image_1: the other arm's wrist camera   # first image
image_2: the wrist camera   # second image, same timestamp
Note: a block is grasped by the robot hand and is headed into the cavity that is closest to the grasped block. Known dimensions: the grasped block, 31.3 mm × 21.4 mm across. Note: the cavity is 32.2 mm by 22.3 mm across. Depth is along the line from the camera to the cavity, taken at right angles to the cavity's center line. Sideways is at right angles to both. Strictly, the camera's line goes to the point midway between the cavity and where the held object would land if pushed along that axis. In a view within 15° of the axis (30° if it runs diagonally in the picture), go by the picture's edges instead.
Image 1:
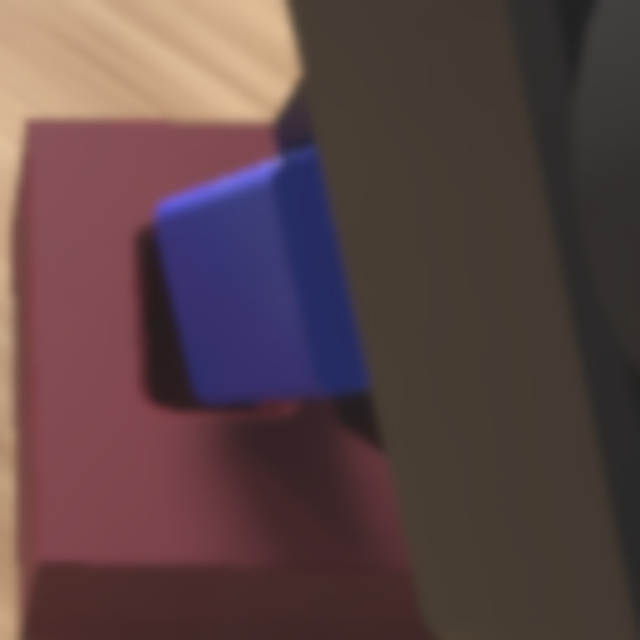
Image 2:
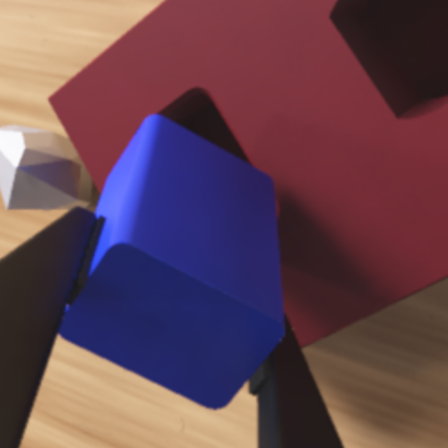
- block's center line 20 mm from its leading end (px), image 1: (294, 277)

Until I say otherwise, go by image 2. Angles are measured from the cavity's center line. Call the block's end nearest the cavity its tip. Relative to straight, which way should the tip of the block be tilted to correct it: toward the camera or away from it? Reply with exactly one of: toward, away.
toward

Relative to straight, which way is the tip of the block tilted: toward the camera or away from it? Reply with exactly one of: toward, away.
away
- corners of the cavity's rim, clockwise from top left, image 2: (135, 137), (201, 88), (278, 214), (205, 258)

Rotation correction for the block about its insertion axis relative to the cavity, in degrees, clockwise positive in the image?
+19
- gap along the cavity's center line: 9.1 mm
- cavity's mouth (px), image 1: (216, 317)
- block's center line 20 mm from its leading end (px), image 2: (182, 240)

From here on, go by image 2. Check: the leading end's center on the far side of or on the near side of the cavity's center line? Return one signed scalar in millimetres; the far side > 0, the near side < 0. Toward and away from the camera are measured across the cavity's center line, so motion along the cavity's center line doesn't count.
-1.9

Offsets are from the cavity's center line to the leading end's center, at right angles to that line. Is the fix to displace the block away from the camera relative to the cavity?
Yes
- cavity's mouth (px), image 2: (203, 173)
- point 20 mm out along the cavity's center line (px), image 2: (155, 199)

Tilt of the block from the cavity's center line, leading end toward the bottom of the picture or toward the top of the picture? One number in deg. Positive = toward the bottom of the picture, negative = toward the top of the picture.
-25
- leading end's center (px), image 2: (190, 183)
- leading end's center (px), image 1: (239, 289)
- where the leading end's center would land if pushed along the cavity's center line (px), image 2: (210, 172)
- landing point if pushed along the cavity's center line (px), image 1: (228, 321)
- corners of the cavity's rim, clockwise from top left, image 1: (140, 229), (281, 231), (295, 409), (149, 407)

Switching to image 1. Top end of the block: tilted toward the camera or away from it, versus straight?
Toward

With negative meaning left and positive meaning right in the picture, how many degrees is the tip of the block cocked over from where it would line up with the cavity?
-19°

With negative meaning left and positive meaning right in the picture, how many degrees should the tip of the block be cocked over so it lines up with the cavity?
19°
